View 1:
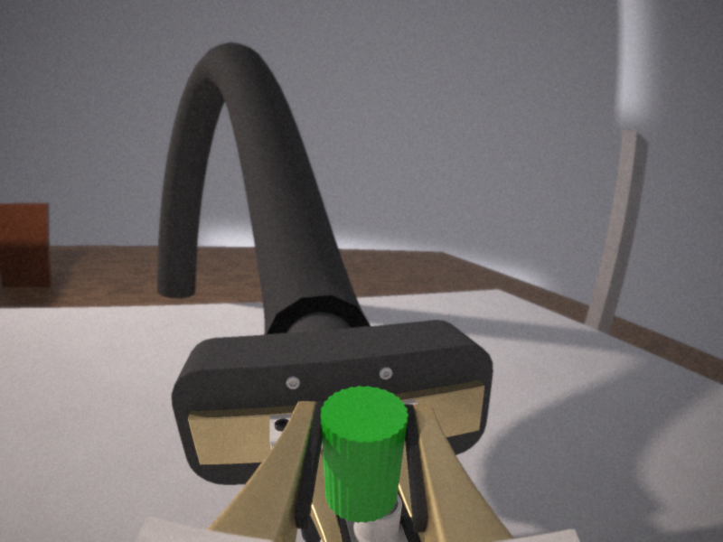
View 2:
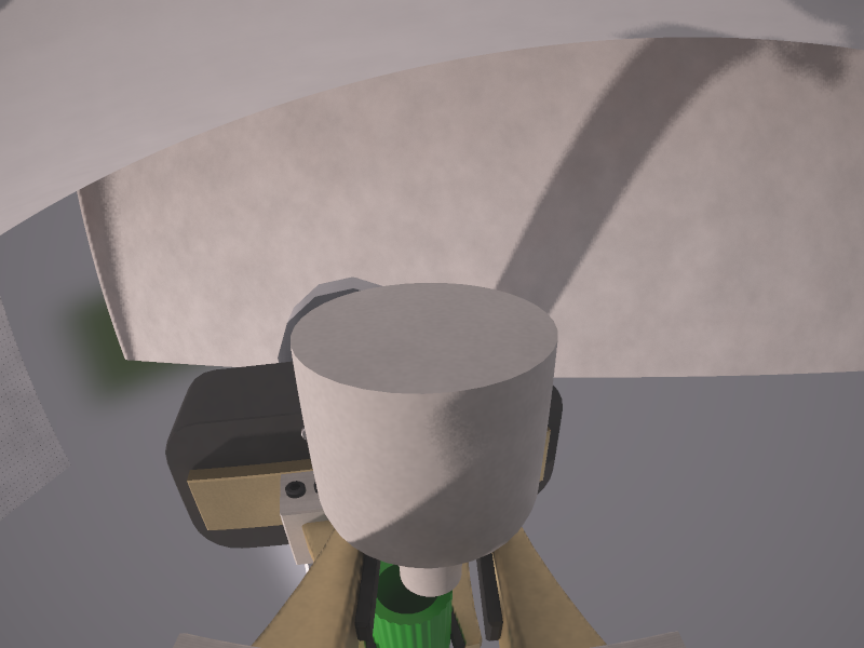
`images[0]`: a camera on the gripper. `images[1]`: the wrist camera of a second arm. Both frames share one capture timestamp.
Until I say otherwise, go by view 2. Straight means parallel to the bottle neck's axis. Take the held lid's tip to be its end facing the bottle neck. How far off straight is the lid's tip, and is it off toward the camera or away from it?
3°, toward the camera

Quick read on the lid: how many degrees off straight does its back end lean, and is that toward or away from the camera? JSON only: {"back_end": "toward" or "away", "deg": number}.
{"back_end": "away", "deg": 3}

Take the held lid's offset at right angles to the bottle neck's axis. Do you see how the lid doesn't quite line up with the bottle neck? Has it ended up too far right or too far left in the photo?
It's ended up too far left.

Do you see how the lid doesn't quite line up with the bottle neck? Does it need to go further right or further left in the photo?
It needs to go further right.

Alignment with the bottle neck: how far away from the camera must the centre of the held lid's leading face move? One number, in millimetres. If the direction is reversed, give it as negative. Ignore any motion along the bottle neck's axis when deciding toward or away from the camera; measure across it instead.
0.2
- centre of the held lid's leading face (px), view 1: (361, 494)
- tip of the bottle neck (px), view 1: (379, 503)
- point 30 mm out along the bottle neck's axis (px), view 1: (386, 411)
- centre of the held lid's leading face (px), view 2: (407, 587)
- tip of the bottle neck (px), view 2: (430, 572)
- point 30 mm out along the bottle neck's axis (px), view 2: (433, 645)
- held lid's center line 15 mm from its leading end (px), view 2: (410, 622)
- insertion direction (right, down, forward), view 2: [-0.02, -0.92, -0.39]
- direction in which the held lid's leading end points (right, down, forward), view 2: [-0.01, -0.90, -0.44]
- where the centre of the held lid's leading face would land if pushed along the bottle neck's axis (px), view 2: (406, 575)
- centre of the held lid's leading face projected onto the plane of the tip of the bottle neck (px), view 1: (361, 504)
